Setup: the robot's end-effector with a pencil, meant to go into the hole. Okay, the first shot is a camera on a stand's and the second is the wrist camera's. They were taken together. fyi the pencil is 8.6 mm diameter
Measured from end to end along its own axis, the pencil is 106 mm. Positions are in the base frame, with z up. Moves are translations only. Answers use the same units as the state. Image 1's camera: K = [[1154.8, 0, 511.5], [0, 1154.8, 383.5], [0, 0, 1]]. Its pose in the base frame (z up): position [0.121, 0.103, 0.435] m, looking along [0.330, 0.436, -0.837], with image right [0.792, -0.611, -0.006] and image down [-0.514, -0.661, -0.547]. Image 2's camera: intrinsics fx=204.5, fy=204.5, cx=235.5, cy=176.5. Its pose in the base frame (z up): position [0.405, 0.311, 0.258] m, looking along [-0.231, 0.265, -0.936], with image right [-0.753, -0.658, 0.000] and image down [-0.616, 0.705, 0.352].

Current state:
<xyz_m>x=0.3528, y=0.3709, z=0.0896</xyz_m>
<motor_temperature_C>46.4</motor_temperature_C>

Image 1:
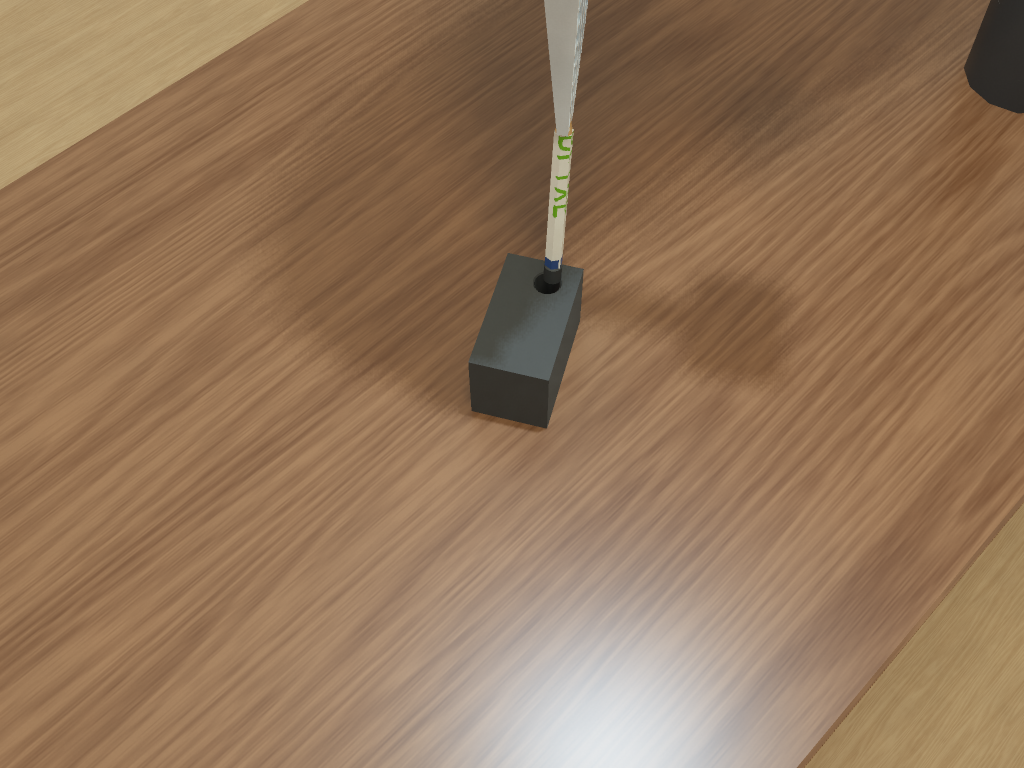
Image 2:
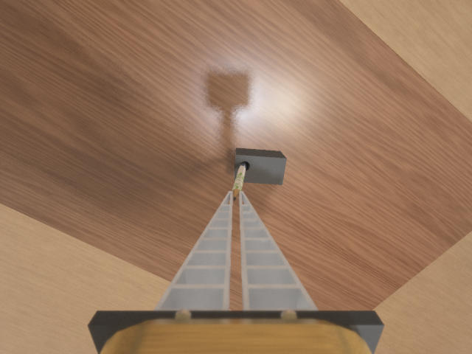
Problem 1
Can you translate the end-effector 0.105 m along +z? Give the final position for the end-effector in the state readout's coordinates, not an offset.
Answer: x=0.3528, y=0.3709, z=0.1946
